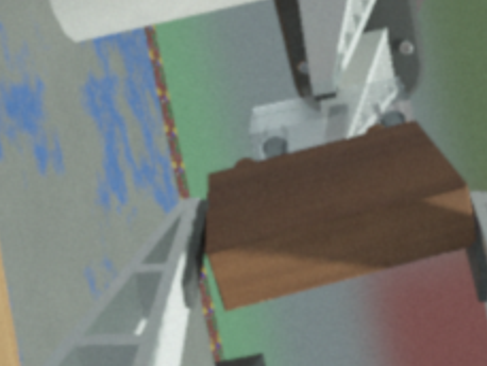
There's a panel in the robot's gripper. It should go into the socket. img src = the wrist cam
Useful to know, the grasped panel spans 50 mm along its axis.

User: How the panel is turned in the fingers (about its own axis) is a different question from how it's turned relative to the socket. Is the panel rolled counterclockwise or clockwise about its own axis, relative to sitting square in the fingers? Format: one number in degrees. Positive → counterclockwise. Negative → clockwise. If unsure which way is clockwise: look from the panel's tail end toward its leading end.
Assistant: +11

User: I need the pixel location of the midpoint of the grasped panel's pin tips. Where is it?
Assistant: x=311, y=151

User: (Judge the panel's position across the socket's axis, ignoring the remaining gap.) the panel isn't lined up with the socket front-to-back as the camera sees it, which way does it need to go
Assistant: back, away from the camera

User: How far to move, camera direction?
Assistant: 3 mm away from the camera.

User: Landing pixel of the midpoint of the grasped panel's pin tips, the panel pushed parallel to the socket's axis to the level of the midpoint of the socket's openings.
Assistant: x=309, y=126

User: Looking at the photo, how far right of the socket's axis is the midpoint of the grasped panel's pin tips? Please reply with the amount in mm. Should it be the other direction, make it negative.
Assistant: -6

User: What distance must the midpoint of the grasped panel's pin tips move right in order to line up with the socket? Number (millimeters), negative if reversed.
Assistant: +6

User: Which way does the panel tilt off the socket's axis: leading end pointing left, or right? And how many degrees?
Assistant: 5 deg left

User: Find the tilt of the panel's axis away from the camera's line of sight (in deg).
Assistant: 19

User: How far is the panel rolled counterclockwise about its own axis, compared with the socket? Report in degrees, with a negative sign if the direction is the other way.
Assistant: +1

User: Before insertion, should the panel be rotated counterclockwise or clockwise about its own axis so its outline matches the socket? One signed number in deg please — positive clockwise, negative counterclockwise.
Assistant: +1

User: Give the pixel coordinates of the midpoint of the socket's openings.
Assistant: x=333, y=136

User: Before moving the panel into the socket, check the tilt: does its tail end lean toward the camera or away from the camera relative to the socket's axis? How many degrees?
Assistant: 1 deg away
